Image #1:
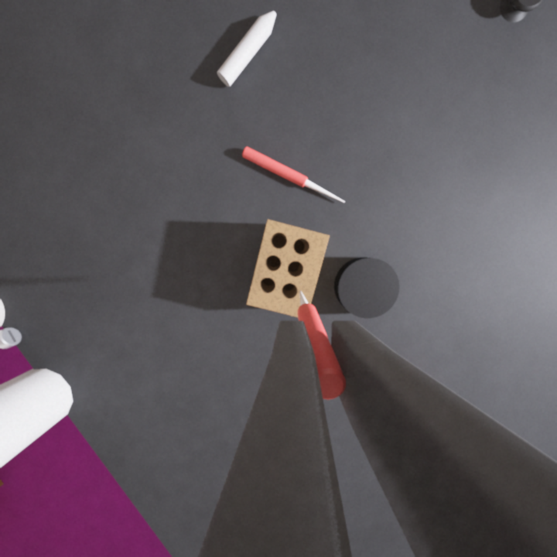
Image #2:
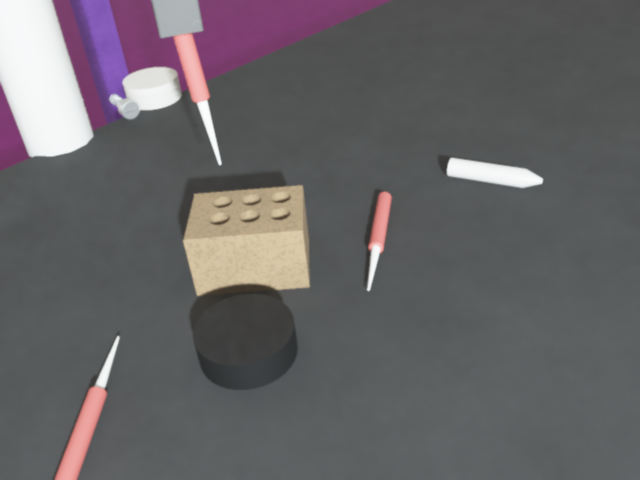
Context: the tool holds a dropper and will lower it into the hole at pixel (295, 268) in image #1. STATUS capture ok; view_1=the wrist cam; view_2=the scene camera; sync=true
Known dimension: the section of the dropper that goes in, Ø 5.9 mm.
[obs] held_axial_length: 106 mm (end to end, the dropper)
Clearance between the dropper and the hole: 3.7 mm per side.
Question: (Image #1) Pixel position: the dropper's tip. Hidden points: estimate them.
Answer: (300, 291)
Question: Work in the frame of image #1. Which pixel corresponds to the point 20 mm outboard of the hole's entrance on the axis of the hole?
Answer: (297, 271)
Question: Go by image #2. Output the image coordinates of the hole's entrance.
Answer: (249, 216)
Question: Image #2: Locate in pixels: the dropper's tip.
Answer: (220, 164)
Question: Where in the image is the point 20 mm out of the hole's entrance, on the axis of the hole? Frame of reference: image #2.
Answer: (245, 189)
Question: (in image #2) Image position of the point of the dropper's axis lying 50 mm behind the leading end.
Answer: (197, 86)
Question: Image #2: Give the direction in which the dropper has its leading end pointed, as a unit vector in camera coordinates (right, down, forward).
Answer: [0.15, 0.78, 0.60]
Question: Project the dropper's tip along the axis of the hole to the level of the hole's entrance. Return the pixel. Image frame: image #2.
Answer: (231, 221)
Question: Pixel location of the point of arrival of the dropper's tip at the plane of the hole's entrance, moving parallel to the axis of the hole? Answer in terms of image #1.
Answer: (296, 283)
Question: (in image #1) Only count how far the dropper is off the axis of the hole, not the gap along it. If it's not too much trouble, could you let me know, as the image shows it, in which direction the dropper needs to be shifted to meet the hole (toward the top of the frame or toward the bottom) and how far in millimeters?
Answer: Toward the top of the frame, 12.0 mm
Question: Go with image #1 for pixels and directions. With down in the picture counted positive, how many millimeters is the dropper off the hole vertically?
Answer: 12.0 mm
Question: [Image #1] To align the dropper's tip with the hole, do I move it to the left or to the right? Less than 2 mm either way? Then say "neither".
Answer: neither
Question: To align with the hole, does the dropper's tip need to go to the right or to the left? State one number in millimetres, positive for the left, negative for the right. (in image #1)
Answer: 0.8
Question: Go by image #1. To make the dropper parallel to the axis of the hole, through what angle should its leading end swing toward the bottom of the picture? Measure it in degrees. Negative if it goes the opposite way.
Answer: 4
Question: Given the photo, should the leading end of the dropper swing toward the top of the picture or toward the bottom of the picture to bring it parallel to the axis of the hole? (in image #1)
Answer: down
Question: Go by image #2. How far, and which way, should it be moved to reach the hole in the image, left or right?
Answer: 11.9 mm right
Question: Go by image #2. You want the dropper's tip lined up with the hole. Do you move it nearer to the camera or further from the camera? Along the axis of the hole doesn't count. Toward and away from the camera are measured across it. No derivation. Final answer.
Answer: further
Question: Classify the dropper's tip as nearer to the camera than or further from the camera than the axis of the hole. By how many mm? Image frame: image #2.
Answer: nearer, 1.7 mm
